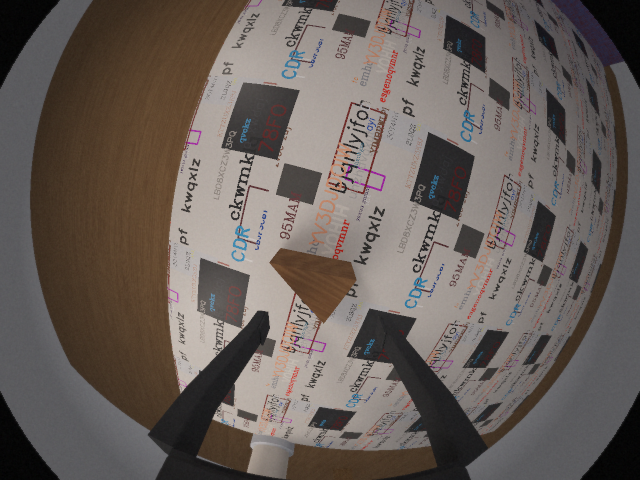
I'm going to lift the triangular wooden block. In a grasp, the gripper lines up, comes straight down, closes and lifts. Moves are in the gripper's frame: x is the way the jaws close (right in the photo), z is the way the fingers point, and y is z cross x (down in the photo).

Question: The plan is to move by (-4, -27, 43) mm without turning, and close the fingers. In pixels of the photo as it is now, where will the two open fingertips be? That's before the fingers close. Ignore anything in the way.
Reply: (274, 268) and (366, 271)

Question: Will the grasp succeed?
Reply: Yes
